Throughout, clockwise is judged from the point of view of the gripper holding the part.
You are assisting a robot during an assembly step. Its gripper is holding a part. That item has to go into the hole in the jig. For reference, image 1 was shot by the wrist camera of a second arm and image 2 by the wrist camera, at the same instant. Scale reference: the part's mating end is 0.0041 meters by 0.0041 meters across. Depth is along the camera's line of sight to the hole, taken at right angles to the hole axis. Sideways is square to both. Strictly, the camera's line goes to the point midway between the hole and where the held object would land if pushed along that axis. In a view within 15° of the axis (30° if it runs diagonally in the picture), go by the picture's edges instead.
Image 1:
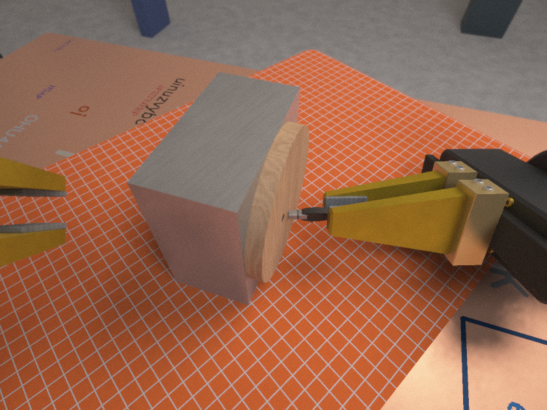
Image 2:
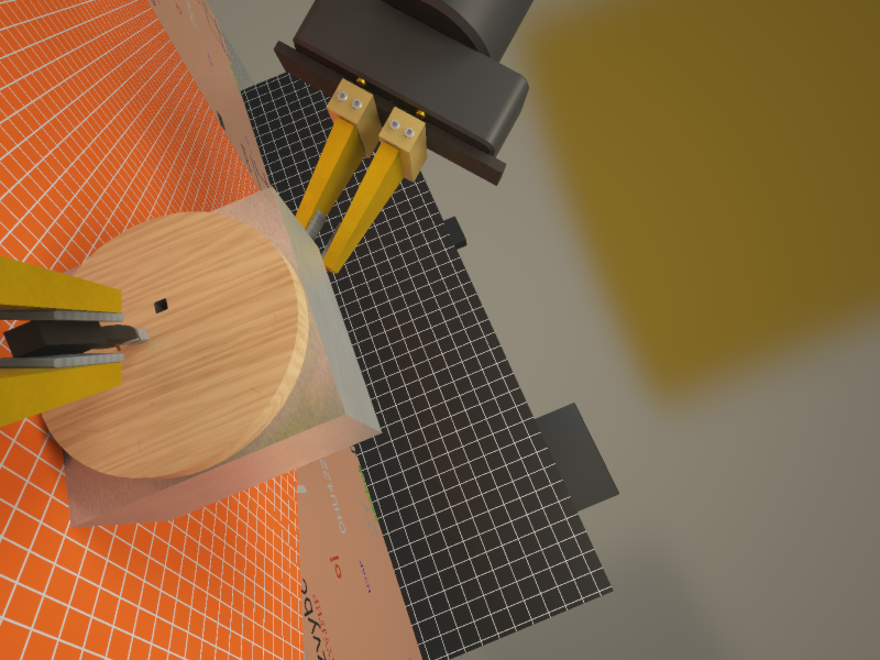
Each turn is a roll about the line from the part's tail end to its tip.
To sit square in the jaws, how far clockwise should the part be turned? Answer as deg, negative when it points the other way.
23
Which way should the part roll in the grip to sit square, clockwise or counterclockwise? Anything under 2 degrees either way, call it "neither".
clockwise
